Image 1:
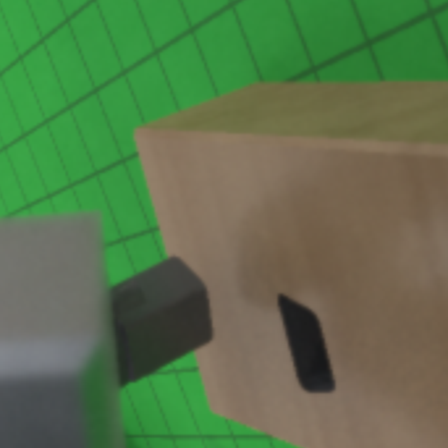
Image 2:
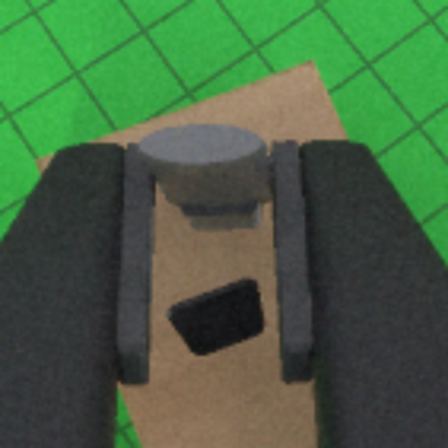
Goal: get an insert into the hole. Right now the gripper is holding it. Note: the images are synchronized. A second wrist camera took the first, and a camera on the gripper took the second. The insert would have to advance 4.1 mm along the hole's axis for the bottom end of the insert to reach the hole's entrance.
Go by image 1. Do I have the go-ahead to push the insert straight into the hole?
No. Swing the insert's rear end 3.2° toward the top of the picture, pivoting on its tip. Twist it 20.5° anticlockwise, as seen from its rear end. Move the insert 8 mm toward the bottom of the picture and 8 mm toward the viewer. Then guide it straight in.
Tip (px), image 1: (195, 301)
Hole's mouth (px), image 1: (307, 347)
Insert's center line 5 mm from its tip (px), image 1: (149, 325)
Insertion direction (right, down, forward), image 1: [0.85, -0.36, 0.38]
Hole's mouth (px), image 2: (220, 318)
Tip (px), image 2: (225, 205)
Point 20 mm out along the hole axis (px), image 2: (217, 293)
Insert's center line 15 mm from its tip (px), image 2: (212, 174)
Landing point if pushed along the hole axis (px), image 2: (225, 212)
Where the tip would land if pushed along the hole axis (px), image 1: (233, 284)
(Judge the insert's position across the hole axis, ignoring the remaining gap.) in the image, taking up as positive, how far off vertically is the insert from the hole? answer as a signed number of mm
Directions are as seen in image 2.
+11 mm
